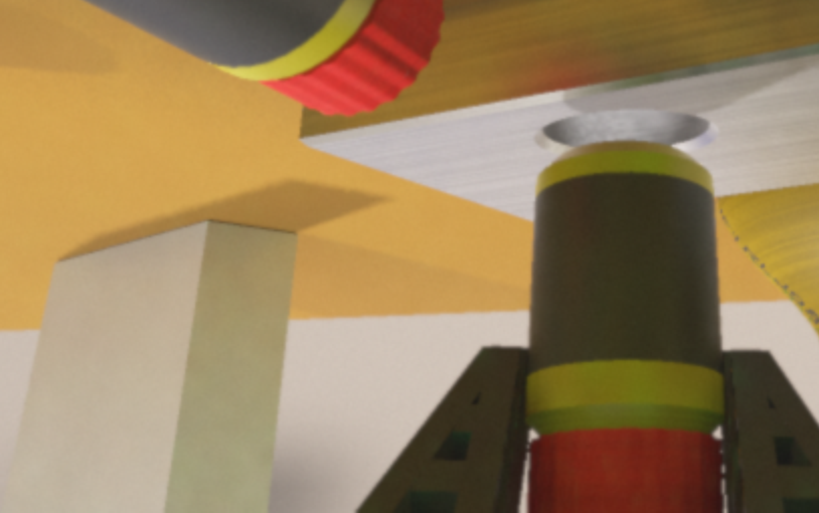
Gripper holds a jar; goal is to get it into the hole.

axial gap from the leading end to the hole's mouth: 7.1 mm

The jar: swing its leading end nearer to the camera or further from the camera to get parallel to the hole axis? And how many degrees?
nearer, 6°

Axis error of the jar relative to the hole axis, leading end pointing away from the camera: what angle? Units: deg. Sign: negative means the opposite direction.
6

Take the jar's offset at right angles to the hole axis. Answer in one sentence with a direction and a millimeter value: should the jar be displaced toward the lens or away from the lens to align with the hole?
It should be displaced 13.1 mm away from the lens.

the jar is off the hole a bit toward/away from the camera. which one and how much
toward, 13.1 mm
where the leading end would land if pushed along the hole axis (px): (622, 107)
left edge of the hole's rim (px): (542, 139)

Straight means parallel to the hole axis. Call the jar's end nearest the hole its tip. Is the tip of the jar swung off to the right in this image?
Yes.

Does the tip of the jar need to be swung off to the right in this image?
No.
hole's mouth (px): (626, 137)
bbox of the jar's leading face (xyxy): [554, 140, 695, 190]
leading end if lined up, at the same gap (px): (628, 191)
